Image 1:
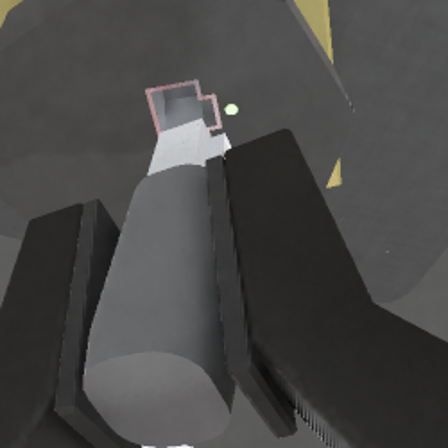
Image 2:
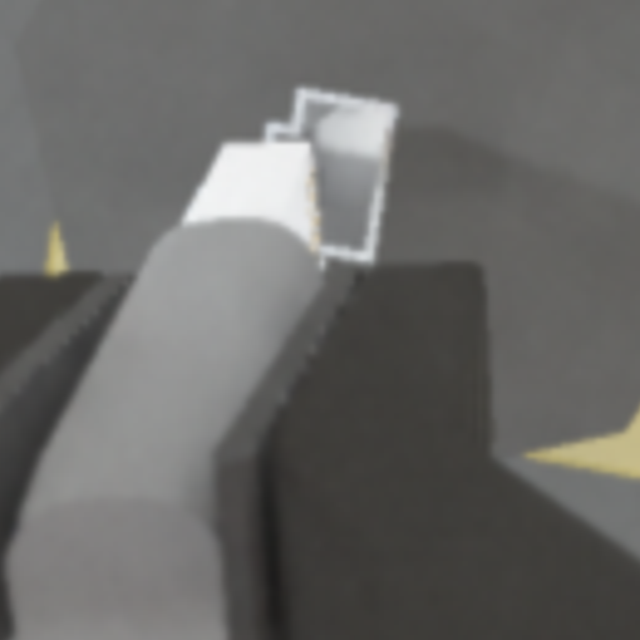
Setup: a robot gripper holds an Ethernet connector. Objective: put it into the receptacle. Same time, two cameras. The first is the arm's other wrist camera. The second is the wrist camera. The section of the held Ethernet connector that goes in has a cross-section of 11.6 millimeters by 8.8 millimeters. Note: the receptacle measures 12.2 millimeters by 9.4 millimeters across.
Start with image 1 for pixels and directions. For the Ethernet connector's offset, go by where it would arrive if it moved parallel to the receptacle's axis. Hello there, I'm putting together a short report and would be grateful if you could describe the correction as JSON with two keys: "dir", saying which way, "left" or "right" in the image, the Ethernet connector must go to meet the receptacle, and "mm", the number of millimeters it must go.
{"dir": "left", "mm": 2}

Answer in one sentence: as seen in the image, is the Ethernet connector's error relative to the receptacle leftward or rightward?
Its error is rightward.

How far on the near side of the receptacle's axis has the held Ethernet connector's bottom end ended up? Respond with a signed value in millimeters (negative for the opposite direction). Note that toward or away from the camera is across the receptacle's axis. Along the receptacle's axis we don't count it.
+1

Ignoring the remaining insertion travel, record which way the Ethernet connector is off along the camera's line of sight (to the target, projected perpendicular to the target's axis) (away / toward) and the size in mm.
Toward, 1 mm
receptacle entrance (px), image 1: (179, 118)

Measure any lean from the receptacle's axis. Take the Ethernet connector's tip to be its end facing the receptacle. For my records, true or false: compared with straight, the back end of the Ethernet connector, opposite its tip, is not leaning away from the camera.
True

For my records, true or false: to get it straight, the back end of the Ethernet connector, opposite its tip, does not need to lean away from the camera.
False
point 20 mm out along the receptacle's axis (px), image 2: (283, 222)
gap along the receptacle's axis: 12 mm
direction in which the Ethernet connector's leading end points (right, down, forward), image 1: [0.04, -0.32, 0.95]
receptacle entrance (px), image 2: (335, 175)
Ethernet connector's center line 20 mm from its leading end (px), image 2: (224, 341)
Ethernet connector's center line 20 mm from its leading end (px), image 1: (184, 234)
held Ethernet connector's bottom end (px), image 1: (196, 158)

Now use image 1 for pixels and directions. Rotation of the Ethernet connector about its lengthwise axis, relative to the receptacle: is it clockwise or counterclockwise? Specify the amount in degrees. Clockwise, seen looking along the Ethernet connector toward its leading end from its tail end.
12° counterclockwise

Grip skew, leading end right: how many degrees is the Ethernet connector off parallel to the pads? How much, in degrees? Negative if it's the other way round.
+3
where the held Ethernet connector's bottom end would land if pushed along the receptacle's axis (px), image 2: (308, 183)
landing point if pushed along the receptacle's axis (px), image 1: (191, 110)
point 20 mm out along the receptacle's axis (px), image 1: (185, 201)
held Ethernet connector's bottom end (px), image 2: (275, 211)
